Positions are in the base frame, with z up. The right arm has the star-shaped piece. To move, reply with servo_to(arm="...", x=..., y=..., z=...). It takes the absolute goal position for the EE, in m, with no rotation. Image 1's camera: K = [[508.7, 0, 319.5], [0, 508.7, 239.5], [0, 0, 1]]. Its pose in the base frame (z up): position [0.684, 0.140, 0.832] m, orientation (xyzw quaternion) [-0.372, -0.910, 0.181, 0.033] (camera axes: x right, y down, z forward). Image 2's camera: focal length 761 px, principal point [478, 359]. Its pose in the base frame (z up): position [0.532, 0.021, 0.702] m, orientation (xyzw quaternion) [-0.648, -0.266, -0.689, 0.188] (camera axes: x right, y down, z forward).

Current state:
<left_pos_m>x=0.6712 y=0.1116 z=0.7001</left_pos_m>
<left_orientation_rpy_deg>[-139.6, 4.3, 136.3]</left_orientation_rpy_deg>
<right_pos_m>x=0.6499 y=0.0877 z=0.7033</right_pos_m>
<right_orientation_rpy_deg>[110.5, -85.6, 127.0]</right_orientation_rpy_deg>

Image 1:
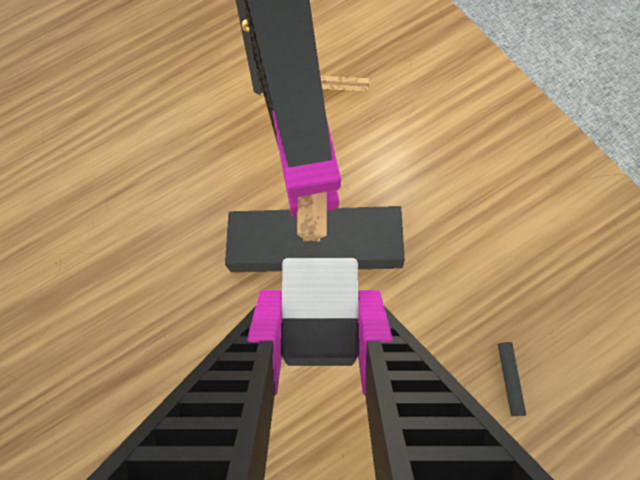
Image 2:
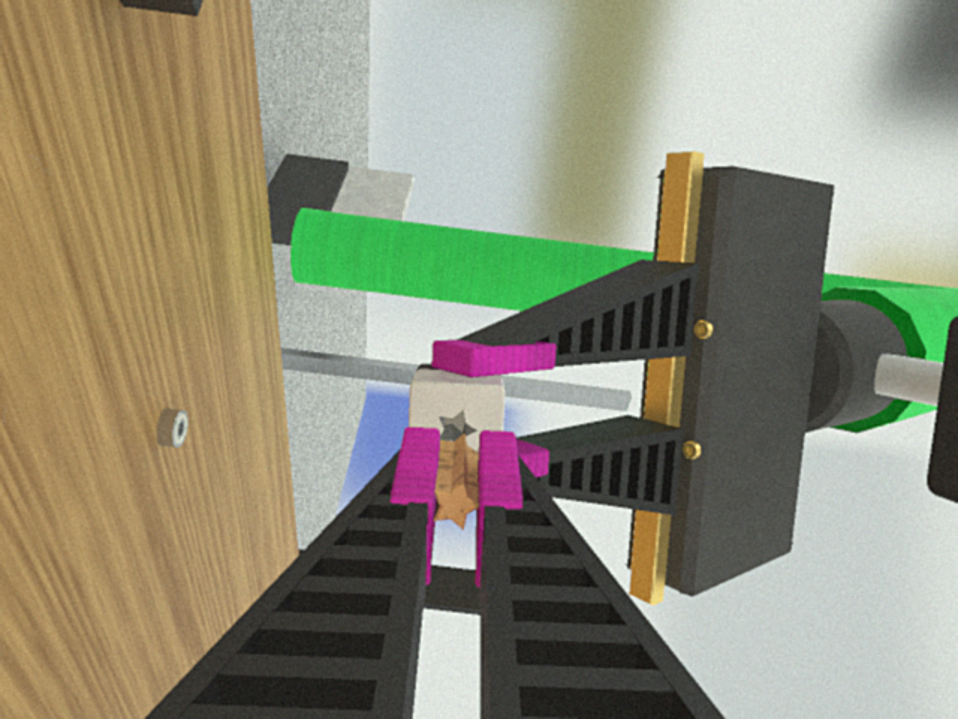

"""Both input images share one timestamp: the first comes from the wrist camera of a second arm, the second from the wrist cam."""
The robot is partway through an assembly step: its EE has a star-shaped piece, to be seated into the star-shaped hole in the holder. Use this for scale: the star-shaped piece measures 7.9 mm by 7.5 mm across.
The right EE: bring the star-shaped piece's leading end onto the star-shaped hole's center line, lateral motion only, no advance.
servo_to(arm="right", x=0.6483, y=0.0892, z=0.7025)
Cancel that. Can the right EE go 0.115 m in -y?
servo_to(arm="right", x=0.6499, y=-0.0273, z=0.7033)
